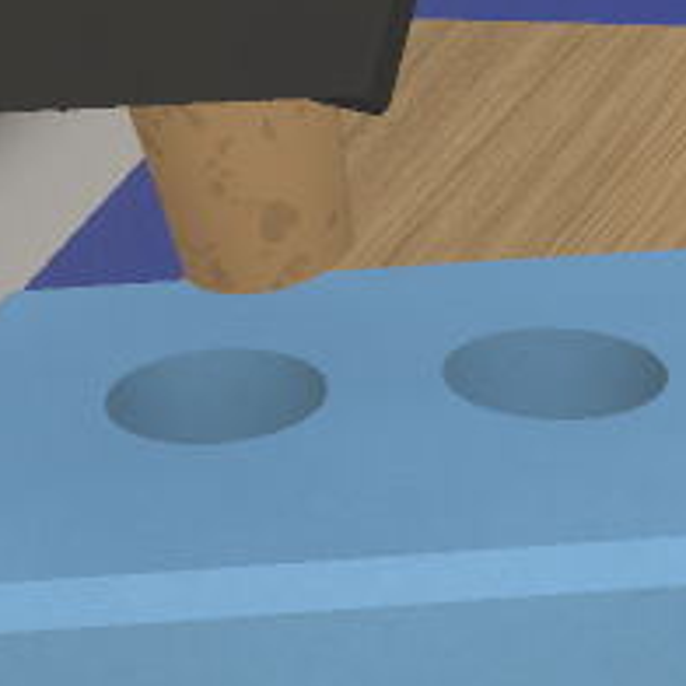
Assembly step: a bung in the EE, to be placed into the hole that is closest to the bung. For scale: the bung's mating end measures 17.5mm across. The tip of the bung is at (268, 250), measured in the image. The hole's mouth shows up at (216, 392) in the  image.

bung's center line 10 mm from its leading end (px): (244, 139)
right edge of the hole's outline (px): (327, 384)
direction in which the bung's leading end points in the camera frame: [0.19, 0.93, 0.31]
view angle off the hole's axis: 66 degrees
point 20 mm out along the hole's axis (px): (200, 152)
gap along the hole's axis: 10.3 mm
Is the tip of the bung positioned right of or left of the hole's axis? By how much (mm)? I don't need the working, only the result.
right, 4.9 mm
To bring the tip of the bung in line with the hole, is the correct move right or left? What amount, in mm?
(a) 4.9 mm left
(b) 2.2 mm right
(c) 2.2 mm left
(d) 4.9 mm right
a
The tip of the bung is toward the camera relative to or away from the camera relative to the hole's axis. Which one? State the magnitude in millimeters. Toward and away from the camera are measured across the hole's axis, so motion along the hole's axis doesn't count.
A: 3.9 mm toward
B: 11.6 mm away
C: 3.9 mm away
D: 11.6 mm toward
C
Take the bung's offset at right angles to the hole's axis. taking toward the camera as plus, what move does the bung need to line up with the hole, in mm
+3.9 mm
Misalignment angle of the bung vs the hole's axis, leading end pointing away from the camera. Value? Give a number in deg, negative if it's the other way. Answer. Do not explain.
8
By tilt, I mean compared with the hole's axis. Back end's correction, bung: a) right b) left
a
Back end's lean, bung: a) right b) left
b
